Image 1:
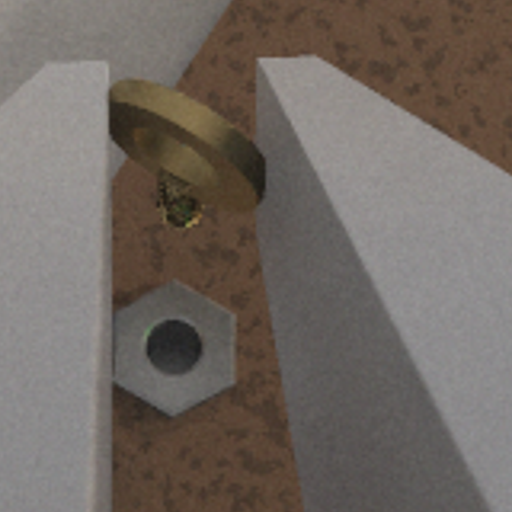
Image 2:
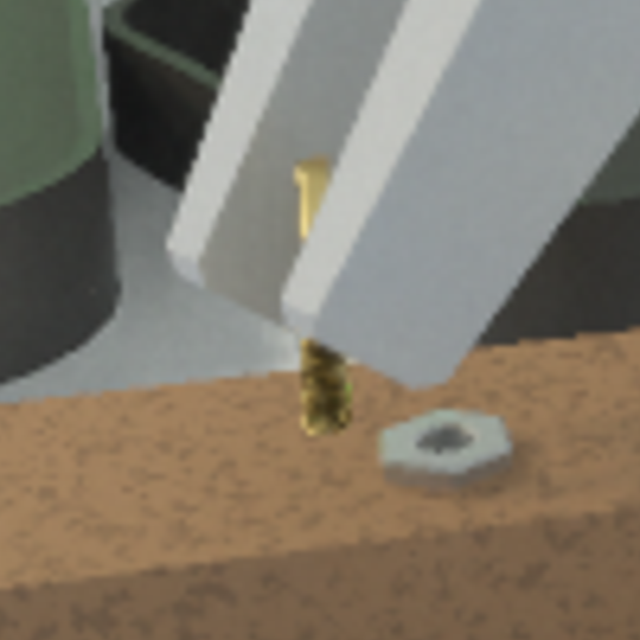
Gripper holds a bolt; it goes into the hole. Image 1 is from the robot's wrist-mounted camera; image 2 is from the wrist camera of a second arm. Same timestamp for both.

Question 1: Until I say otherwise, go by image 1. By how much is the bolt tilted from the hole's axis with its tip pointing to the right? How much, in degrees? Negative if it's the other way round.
0

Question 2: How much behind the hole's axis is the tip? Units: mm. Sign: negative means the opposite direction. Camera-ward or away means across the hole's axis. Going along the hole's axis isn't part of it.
11

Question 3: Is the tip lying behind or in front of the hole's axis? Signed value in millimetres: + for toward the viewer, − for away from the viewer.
-11

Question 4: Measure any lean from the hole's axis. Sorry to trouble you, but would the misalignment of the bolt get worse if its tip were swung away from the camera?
Yes
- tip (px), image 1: (180, 208)
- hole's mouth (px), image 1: (173, 345)
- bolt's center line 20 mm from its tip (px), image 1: (186, 124)
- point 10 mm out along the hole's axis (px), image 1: (175, 312)
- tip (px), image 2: (328, 426)
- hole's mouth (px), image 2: (445, 437)
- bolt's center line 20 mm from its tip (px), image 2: (315, 193)
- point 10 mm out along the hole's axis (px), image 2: (437, 328)
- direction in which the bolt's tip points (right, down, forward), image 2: [0.01, 0.97, 0.24]
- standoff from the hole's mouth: 5 mm
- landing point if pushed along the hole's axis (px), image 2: (333, 479)
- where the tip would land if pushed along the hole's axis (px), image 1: (179, 226)

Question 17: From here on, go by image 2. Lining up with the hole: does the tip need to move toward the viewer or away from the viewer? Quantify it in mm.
away, 5 mm
